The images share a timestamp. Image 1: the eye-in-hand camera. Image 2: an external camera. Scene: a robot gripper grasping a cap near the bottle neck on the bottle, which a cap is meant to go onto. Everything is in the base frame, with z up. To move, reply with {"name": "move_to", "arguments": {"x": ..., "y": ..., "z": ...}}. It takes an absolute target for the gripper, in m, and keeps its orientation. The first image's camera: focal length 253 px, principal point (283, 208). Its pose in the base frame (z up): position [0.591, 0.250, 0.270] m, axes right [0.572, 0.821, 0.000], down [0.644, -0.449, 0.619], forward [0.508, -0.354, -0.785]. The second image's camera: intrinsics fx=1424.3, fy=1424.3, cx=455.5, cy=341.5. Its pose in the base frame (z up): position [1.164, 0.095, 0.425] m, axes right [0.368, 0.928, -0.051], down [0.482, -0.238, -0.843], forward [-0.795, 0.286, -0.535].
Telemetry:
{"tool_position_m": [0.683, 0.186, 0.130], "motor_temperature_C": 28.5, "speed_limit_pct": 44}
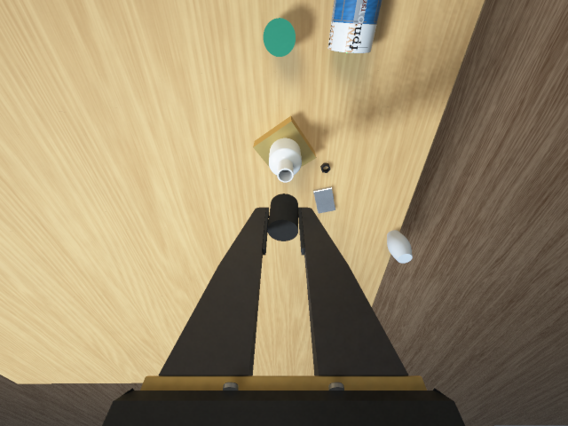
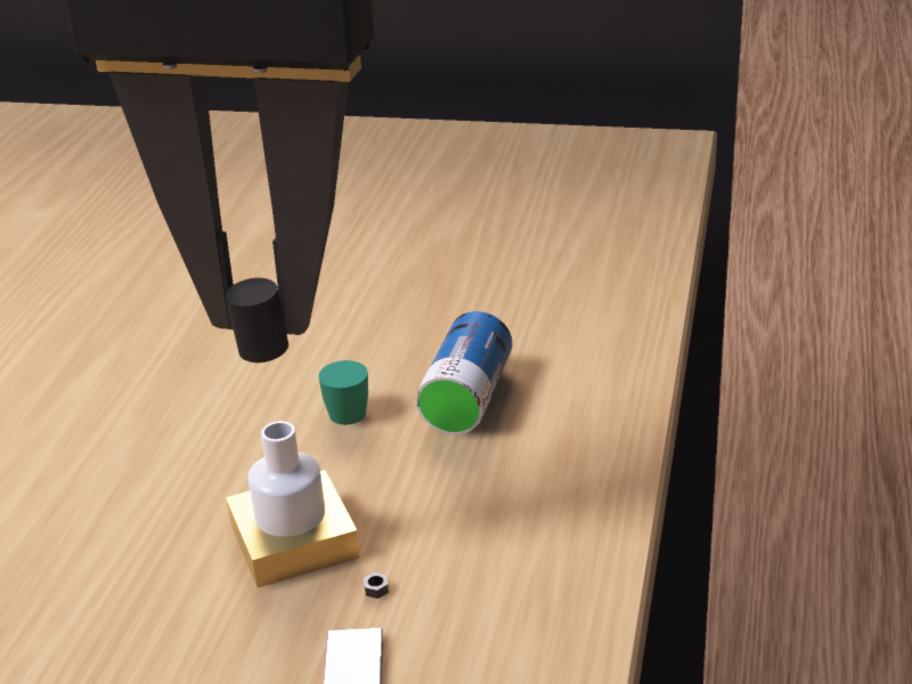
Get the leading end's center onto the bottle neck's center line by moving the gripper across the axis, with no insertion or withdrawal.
{"name": "move_to", "arguments": {"x": 0.684, "y": 0.187, "z": 0.130}}
